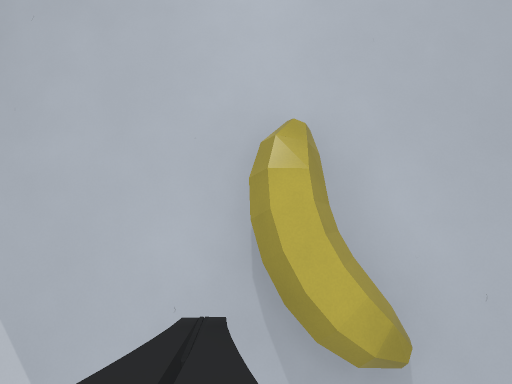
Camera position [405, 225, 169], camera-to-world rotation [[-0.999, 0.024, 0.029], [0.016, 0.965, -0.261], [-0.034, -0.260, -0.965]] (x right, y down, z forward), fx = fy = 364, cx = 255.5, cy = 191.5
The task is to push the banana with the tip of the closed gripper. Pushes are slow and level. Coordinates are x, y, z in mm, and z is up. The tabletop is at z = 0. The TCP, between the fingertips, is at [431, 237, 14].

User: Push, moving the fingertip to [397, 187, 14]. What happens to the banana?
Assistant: It slides, and turns clockwise by about 30° (seen from above).

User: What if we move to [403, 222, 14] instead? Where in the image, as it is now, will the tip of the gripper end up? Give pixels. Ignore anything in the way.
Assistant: [273, 282]

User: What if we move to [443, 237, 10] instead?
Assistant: [178, 321]

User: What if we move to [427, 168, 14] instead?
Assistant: [216, 161]

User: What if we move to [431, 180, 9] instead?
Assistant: [209, 190]

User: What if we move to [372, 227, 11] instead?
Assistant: [348, 295]
